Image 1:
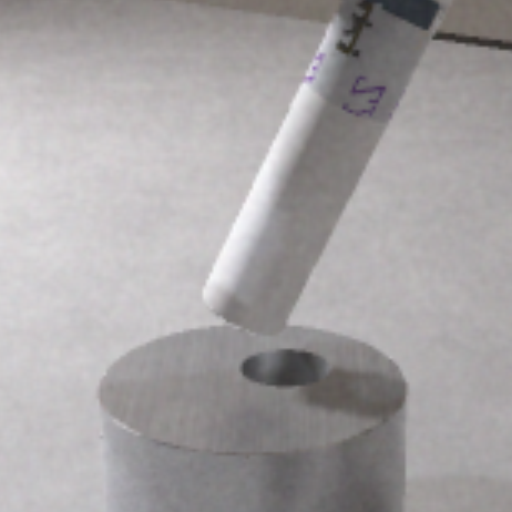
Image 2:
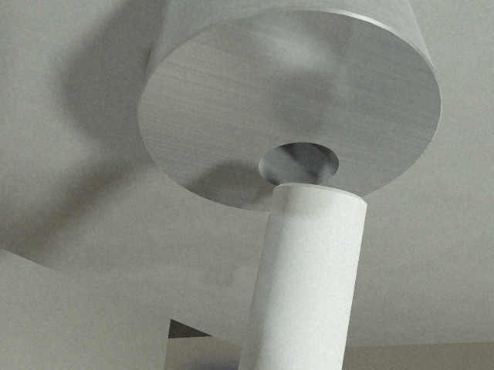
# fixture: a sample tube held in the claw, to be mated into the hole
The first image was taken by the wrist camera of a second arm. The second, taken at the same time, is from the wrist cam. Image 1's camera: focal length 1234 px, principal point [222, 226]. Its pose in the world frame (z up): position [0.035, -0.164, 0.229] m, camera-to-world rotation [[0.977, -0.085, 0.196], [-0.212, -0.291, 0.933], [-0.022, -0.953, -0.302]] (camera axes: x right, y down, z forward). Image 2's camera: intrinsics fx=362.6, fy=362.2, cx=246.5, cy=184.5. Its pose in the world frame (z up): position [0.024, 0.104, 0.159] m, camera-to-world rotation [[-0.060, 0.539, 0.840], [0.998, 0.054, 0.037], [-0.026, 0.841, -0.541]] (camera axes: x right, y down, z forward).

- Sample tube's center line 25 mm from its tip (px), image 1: [282, 230]
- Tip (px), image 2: [319, 193]
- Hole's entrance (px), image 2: [298, 167]
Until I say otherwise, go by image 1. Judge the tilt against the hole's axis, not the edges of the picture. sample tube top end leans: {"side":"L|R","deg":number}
{"side":"R","deg":25.2}
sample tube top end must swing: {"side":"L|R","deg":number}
{"side":"L","deg":25.2}
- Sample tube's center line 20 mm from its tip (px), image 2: [305, 273]
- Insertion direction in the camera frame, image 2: [0.03, -0.84, 0.54]
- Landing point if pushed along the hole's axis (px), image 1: [242, 368]
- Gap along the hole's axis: 15.6 mm
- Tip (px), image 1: [241, 312]
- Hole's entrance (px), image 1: [285, 367]
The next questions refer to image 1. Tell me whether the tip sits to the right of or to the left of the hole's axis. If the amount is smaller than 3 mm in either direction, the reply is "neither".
Left
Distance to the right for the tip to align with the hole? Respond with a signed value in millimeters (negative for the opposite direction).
11.2
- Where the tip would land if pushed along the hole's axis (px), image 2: [315, 144]
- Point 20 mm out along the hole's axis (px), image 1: [284, 296]
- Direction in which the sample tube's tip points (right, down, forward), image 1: [-0.40, 0.85, 0.34]
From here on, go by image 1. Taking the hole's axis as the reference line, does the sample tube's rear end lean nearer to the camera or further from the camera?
Nearer
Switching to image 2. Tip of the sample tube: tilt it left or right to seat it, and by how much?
Left by 14.4°
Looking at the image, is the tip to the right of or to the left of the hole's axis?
Right
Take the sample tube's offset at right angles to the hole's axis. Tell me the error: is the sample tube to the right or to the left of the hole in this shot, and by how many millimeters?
To the right, 5.2 millimeters
